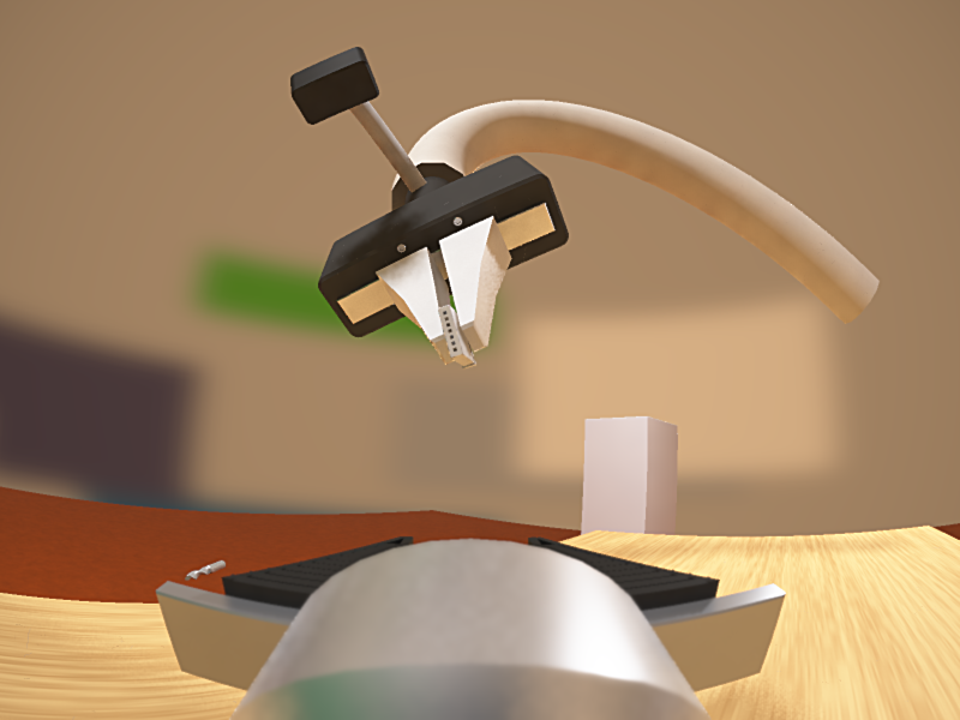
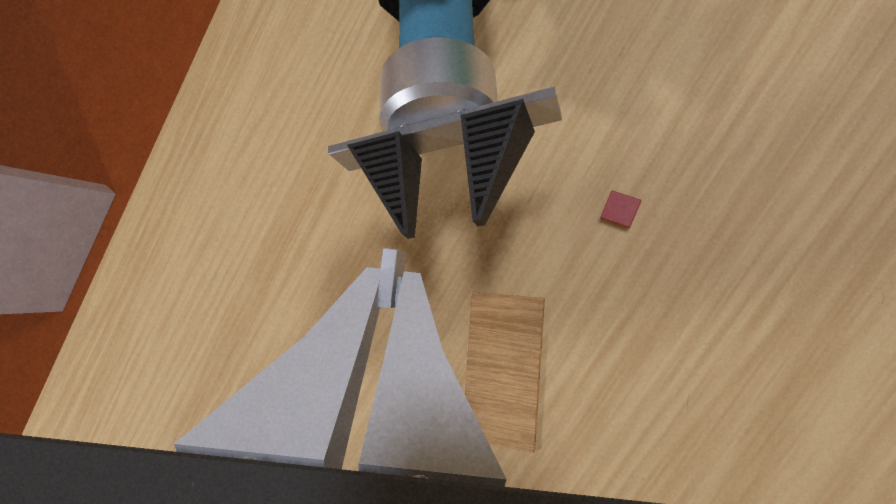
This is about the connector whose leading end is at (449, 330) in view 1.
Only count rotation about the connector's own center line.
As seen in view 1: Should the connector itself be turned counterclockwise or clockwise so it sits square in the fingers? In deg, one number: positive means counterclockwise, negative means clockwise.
5
